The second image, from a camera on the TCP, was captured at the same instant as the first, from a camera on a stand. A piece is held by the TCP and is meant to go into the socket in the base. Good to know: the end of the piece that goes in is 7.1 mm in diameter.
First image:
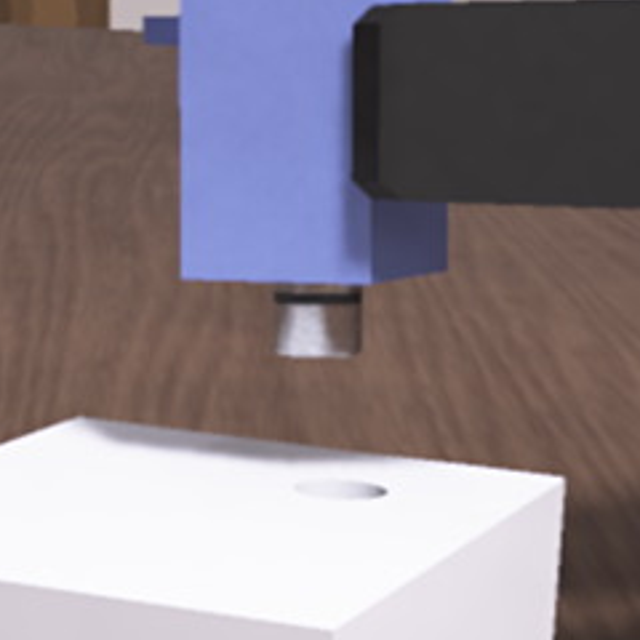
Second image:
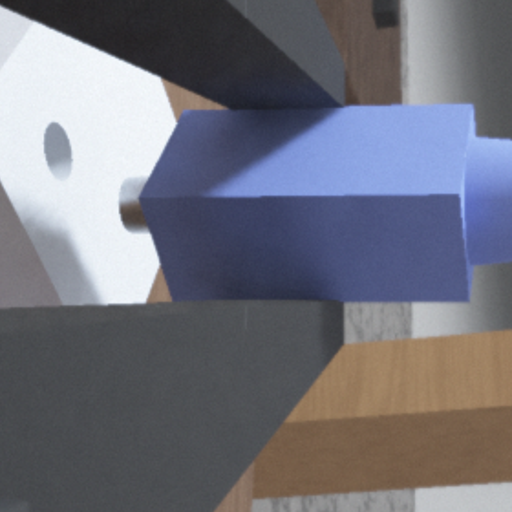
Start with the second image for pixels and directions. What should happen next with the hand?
Swing the piece's rear end 5 degrees toward the top of the picture, pivoting on its leading end. Move the piece 7 mm toward the top of the picture and 3 mm further from the camera. Then slide it straight in.
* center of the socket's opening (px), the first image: (341, 489)
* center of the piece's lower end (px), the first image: (317, 352)
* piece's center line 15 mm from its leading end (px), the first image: (318, 159)
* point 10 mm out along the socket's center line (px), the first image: (347, 362)
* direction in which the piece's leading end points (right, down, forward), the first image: [0.00, 0.98, 0.22]
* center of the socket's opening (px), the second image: (58, 151)
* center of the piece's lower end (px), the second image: (129, 205)
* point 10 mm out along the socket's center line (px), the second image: (134, 143)
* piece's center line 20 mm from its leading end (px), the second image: (289, 203)
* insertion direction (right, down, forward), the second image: [-0.99, 0.09, 0.13]
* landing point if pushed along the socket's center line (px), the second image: (57, 212)
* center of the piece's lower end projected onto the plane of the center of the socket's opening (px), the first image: (312, 467)
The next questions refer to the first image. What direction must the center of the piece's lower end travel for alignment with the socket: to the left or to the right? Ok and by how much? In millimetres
2 mm right
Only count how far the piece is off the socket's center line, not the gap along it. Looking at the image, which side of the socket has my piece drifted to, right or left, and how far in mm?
Left, 2 mm
